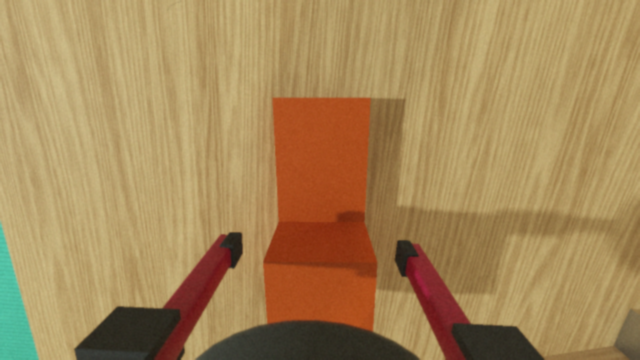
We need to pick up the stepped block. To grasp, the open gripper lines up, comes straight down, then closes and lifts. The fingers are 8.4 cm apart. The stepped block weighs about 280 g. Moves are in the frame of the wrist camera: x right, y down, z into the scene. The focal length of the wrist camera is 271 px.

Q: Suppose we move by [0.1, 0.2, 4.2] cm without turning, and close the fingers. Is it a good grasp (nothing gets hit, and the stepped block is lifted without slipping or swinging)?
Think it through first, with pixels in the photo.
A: Open fingertips: [261, 231] and [380, 237]
Their height above the table: 1.6 cm
Way in: clear.
The fingers overlap it by 4.9 cm from their tips.
Width at the pads: 5.9 cm
Once gripped, the pads press on it head-on.
Weight: about 280 g
Center of mass: [321, 245], 0.3 cm horizontally from the middle of where it's gripped
The pads can hold that.
Answer: Yes

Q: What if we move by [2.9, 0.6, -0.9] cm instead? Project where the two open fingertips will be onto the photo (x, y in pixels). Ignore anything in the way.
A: [295, 258] and [457, 266]

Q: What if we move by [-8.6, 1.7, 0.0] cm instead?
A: [87, 273] and [239, 280]
